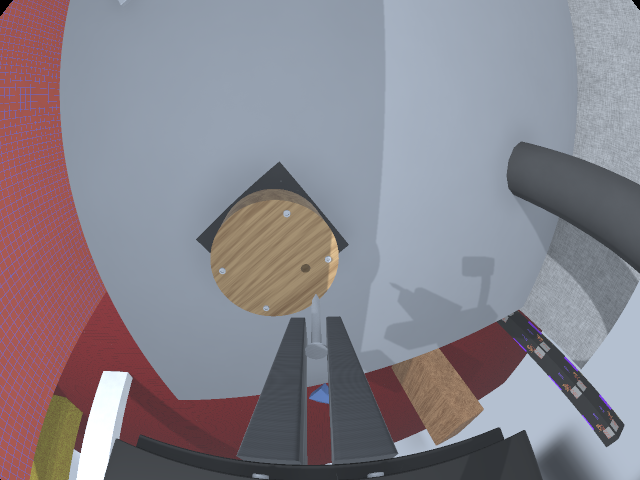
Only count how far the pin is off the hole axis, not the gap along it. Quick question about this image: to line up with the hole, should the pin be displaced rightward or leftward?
It should be displaced leftward.

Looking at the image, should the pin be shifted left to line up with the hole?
Yes

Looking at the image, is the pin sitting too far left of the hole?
No

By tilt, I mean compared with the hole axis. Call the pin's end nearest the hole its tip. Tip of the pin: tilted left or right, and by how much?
Right by 10°

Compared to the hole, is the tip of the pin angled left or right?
Right.
